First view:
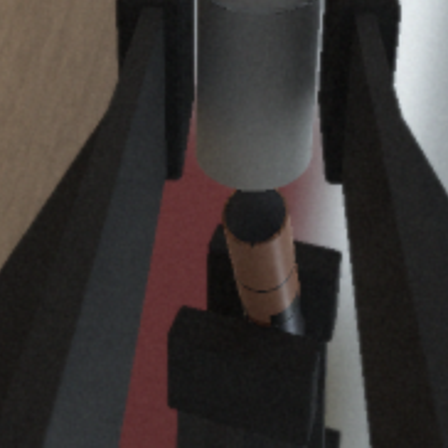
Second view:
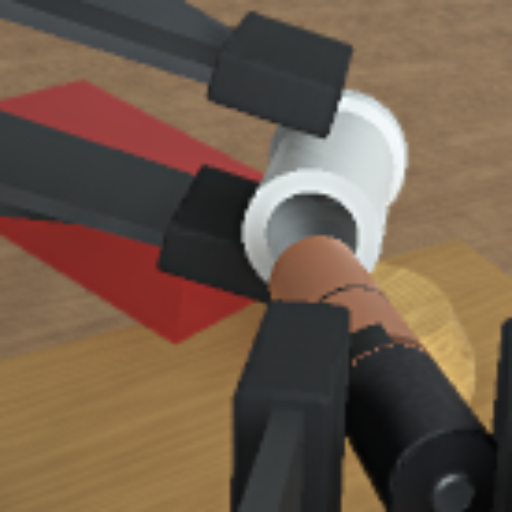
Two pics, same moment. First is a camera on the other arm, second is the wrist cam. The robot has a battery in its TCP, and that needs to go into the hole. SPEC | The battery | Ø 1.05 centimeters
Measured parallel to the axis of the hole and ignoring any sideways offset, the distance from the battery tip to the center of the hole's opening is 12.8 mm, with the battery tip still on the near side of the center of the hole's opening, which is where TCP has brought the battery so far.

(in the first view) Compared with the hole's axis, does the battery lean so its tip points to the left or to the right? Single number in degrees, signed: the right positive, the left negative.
-6.7
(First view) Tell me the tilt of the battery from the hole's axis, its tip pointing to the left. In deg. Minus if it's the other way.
6.7
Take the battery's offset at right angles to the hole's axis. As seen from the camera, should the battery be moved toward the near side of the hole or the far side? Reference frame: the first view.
near
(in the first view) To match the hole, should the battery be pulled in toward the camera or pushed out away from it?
Pulled in
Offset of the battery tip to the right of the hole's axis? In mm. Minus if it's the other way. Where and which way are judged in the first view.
0.6
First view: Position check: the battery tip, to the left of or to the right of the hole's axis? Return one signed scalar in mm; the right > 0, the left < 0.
0.6
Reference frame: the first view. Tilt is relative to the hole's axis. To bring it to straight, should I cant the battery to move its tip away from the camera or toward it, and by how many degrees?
Tip away from the camera, 20.0°
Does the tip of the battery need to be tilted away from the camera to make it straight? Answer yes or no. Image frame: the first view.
yes
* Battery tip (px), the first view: [255, 212]
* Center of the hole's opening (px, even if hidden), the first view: [253, 150]
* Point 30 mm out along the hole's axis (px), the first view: [247, 307]
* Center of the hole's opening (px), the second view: [312, 236]
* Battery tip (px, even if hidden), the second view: [314, 278]
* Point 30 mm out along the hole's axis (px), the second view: [274, 348]
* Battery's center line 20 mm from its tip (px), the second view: [364, 356]
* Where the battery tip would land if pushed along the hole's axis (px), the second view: [327, 236]
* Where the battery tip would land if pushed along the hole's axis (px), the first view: [257, 142]
